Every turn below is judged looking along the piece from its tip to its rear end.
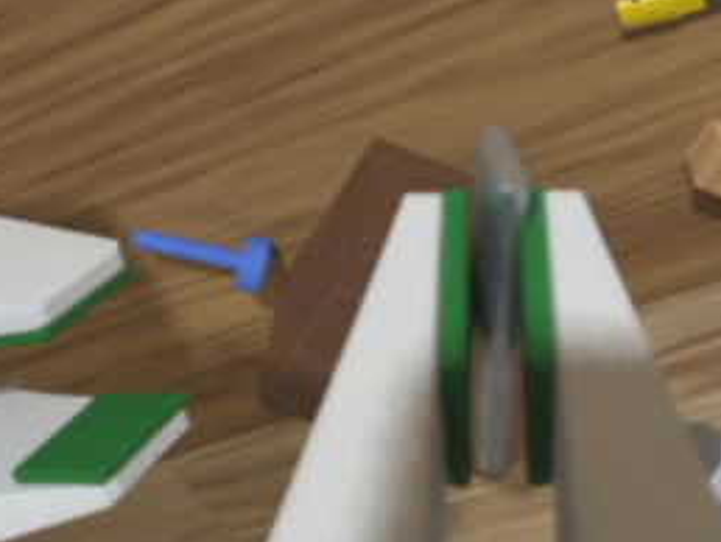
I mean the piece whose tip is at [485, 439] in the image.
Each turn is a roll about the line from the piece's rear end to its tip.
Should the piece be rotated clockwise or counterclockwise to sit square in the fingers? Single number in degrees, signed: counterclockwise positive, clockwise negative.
15
